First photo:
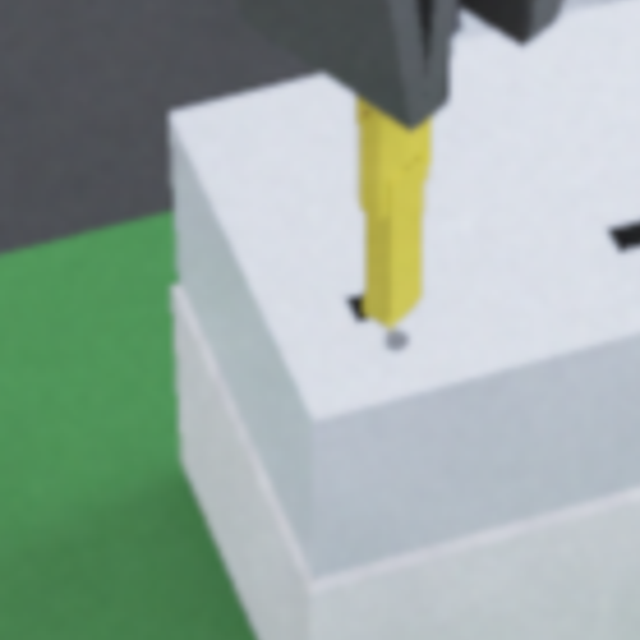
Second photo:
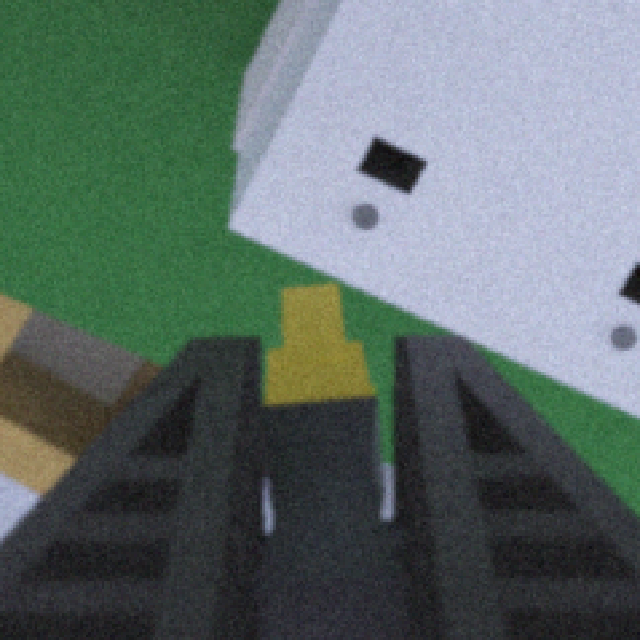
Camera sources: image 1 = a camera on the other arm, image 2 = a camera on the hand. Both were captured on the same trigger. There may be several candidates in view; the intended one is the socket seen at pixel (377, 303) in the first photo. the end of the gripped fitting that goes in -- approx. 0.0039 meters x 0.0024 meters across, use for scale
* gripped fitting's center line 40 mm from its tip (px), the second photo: [332, 580]
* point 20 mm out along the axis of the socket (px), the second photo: [405, 264]
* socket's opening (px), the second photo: [392, 166]
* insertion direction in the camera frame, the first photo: [0.01, 0.56, 0.83]
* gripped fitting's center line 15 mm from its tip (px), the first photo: [395, 156]

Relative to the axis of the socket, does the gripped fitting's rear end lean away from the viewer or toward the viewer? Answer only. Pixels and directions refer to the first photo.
away

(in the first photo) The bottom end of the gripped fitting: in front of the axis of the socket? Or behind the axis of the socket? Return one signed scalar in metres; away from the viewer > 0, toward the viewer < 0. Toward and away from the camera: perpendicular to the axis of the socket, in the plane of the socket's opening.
-0.0090

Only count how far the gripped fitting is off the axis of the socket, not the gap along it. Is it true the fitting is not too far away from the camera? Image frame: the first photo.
Yes

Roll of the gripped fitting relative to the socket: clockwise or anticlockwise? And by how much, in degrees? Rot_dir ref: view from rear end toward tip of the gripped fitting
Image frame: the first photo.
anticlockwise, 31 degrees

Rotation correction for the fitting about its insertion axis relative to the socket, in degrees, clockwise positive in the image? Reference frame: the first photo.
+31

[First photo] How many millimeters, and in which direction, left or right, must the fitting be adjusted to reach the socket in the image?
1.3 mm, left
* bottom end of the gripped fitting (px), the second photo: [311, 298]
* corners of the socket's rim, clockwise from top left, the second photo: [374, 135], [428, 161], [409, 196], [355, 170]
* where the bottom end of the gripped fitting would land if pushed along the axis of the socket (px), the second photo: [311, 255]

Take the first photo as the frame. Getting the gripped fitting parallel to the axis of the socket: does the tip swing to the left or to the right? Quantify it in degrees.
left, 1 degree

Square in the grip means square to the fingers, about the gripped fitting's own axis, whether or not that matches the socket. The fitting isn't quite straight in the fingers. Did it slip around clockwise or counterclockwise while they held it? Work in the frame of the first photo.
It slipped around counterclockwise, 5 degrees.

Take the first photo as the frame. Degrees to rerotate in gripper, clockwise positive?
+5°
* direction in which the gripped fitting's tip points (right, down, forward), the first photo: [0.02, 0.60, 0.80]
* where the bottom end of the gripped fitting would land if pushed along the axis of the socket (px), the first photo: [390, 391]
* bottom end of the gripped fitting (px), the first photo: [393, 314]
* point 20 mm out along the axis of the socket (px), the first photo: [382, 111]
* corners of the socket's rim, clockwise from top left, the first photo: [343, 297], [397, 283], [410, 309], [356, 324]

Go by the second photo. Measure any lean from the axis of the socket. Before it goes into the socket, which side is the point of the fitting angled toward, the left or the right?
It's angled toward the left.

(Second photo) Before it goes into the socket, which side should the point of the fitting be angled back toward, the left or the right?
It should be angled back toward the right.

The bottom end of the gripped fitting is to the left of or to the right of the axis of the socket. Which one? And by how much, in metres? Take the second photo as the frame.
left, 0.0063 m

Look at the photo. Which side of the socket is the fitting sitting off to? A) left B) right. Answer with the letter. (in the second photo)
A

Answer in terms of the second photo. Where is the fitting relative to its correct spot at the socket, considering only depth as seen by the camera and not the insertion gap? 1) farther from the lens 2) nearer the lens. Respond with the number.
1

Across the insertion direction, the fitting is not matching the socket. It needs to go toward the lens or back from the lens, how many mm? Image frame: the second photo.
Toward the lens, 6.6 mm.

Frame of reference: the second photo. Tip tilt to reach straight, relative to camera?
3° toward the camera.
